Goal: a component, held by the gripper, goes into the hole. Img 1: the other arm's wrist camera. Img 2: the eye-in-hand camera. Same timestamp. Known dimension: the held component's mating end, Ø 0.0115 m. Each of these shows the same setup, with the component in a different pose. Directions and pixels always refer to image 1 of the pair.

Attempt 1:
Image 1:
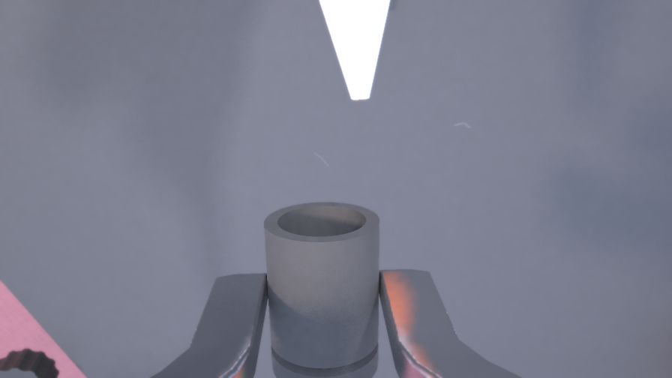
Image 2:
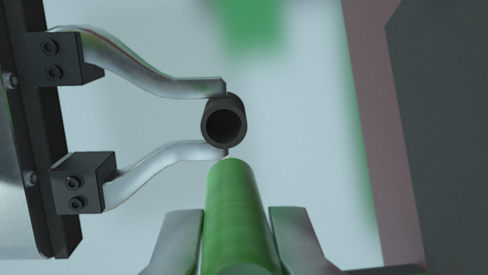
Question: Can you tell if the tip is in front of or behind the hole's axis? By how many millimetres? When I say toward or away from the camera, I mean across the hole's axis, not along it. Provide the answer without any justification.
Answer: behind, 2 mm

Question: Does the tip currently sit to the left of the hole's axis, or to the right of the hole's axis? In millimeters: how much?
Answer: right, 5 mm

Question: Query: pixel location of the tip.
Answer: [360, 98]

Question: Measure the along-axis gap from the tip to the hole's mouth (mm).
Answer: 16 mm

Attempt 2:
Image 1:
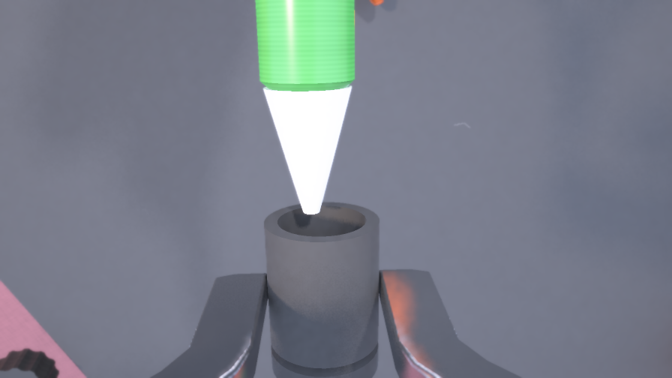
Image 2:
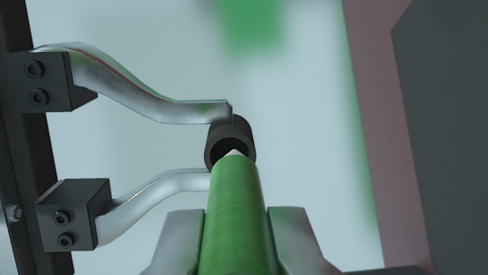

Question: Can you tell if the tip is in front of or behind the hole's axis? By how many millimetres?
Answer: behind, 1 mm

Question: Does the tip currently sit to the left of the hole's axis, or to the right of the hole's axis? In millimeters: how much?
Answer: left, 1 mm

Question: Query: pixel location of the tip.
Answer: [311, 211]

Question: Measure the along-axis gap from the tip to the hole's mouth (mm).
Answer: 1 mm

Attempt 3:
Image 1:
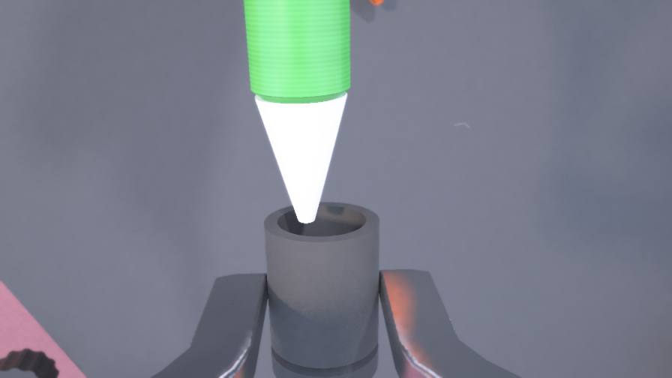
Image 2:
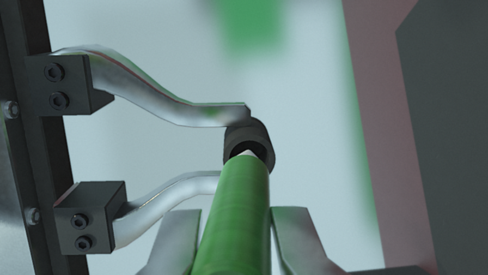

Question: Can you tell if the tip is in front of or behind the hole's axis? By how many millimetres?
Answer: 0 mm

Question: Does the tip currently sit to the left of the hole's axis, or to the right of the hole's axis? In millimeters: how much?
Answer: left, 2 mm

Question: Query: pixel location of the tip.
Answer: [306, 219]

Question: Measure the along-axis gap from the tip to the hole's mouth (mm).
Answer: 0 mm

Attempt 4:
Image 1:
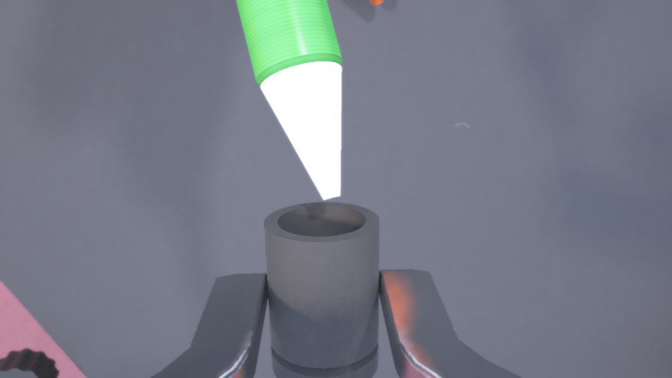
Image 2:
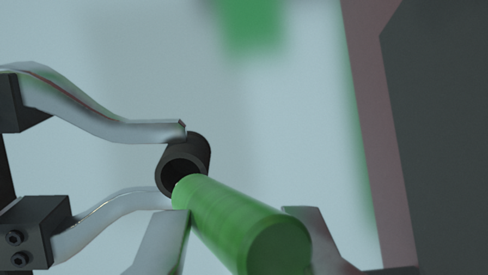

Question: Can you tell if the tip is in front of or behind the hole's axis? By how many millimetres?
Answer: 0 mm

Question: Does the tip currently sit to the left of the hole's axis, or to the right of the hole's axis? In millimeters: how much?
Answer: right, 1 mm

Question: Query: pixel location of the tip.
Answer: [332, 198]

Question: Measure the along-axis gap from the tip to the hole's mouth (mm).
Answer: 3 mm

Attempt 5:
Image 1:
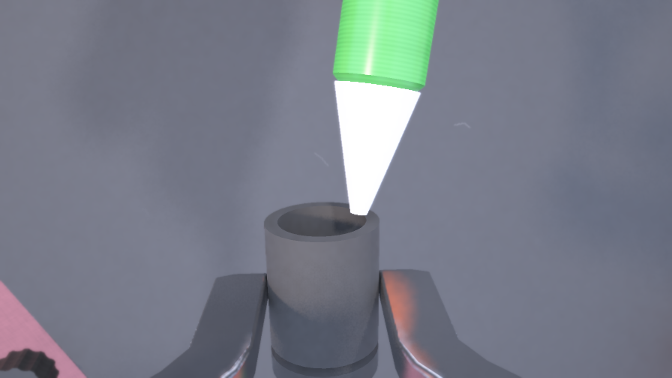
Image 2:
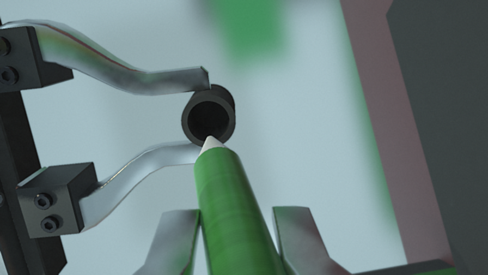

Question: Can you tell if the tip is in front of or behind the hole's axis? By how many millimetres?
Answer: 0 mm

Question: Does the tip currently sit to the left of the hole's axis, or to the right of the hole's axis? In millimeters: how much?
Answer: right, 5 mm

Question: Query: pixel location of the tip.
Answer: [358, 213]

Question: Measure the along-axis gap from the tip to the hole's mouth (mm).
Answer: 1 mm
